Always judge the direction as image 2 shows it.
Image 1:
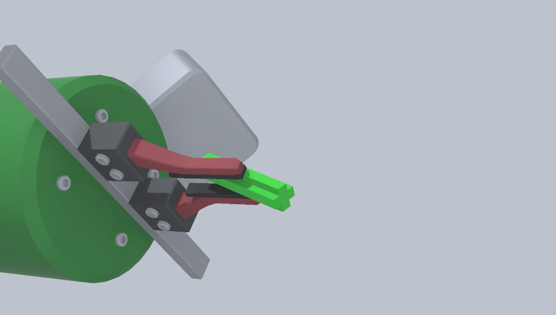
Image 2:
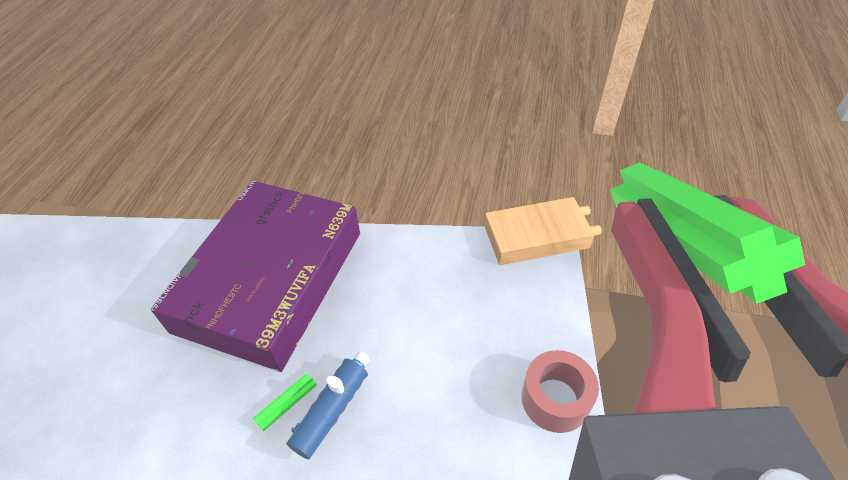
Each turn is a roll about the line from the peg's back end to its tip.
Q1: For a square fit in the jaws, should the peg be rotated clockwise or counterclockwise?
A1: Clockwise
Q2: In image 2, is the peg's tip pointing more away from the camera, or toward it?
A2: Away
